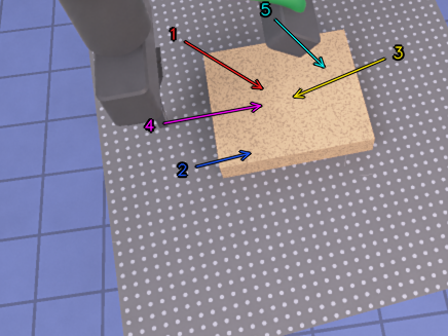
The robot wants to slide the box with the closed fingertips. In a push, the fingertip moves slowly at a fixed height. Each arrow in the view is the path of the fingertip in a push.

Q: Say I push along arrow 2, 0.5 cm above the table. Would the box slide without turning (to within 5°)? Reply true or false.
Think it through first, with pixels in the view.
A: The push goes from (196, 166) to (249, 153).
In the view, it goes mostly right.
The center of mass is at (286, 100).
The push's line passes below the center of mass.
Pushing right, below the center of mass, turns it counterclockwise.
Answer: false
